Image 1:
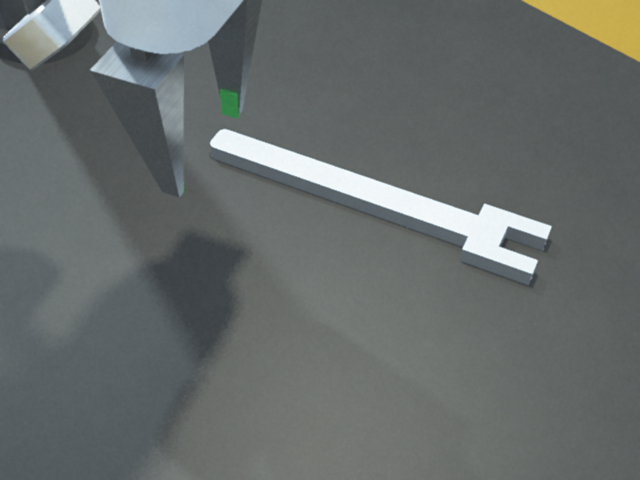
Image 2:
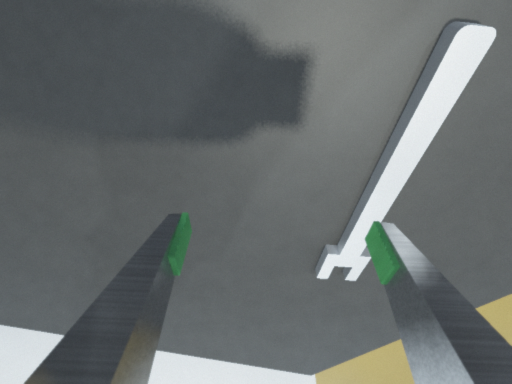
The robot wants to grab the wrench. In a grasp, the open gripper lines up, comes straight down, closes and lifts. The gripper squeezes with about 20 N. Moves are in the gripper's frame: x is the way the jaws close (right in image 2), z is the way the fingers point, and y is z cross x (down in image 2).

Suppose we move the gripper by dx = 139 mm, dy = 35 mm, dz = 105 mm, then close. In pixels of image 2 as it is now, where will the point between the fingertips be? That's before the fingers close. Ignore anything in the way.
(443, 161)

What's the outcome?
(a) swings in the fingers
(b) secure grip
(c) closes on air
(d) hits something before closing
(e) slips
d

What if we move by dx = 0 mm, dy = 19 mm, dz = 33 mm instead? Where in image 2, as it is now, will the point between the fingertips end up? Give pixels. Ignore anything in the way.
(273, 201)

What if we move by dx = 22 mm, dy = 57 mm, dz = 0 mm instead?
(310, 297)
